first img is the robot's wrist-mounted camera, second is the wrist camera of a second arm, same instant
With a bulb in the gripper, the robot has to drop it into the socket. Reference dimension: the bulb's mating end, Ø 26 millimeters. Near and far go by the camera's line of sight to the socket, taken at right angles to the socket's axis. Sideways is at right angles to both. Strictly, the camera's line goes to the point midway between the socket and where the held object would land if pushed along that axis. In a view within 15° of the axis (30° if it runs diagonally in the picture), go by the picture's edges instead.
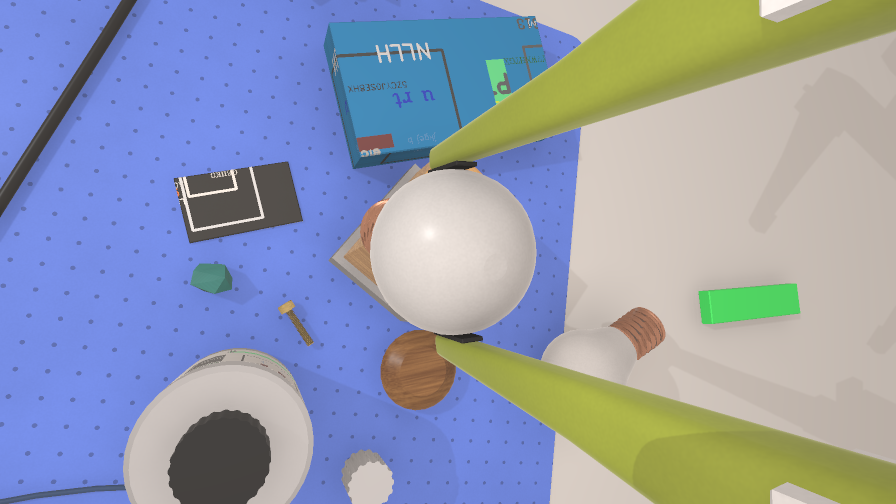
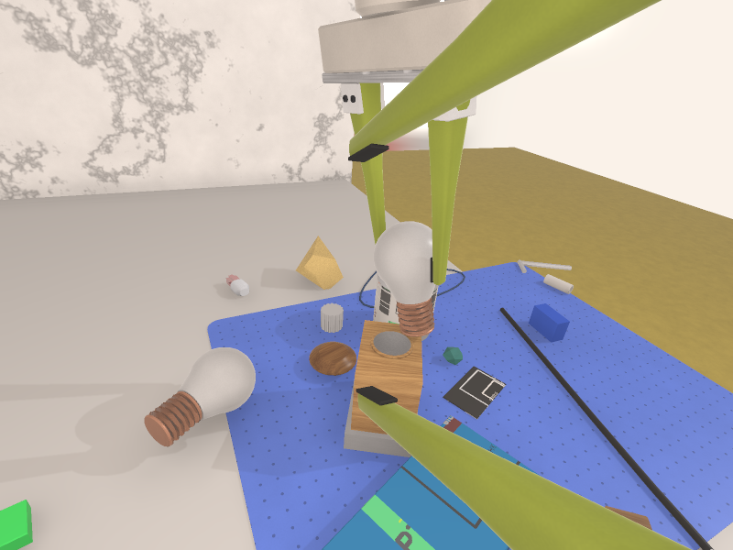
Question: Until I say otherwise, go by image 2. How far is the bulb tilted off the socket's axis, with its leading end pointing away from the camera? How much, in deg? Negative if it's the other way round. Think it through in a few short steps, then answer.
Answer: If it were straight, the bulb would be seen about 54° from end-on
It's seen about 61° from end-on
Its tail end leans 61 - 54 = 7° away from the camera, so its leading end points towards the camera
So: -7
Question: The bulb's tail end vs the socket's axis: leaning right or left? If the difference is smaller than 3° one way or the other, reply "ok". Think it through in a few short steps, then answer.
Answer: Leading end at (417, 328)
50 mm back along its center line: (409, 264)
If it were straight, that would be at (427, 268)
The difference has a component of 18.0 px left
At about 1.49 px/mm, that's 18.0 / 1.49 = 12.1 mm
Its tail end leans asin(12.1 / 50) = 14° that way, so its leading end points right
So: left
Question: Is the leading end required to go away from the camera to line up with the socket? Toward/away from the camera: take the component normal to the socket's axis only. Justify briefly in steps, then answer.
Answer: Image 2: leading end at (417, 328), socket at (392, 342)
Image 1: leading end at (390, 230), socket at (441, 232)
Let g be the gap along the axis, d the offset away from image 2's camera, and s the offset to the right in image 2
s ≈ 16.2 mm
In image 2 it looks 12.7 mm out along the axis: 0.78 g + 0.62 d - 0.02 s = 12.7
In image 1 it looks -18.3 mm out along the axis: 0.37 g - 0.85 d - 0.37 s = -18.3
Solving: g = 3.9 mm, d = 16.2 mm
So: no
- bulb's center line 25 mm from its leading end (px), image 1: (413, 238)
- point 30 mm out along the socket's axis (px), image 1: (469, 221)
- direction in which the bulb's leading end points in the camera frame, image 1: [-0.44, -0.16, 0.89]
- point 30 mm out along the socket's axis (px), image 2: (396, 307)
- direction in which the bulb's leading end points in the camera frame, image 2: [0.15, 0.93, 0.35]
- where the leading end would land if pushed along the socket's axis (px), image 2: (416, 332)
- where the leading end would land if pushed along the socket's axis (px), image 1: (388, 231)
